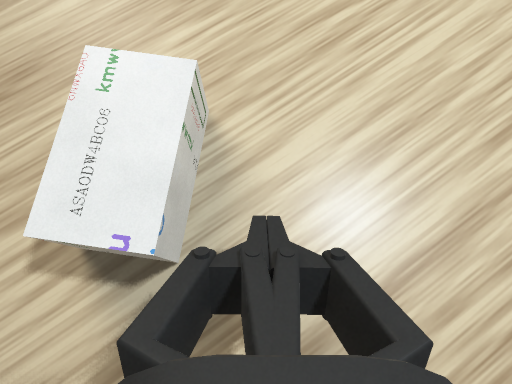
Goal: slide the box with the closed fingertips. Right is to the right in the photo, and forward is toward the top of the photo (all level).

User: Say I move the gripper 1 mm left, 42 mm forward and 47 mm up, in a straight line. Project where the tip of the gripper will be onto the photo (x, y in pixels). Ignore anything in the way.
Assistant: (268, 65)

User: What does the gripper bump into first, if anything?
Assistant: Nothing

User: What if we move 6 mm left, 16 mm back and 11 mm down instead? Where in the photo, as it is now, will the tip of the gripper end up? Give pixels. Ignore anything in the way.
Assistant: (250, 279)
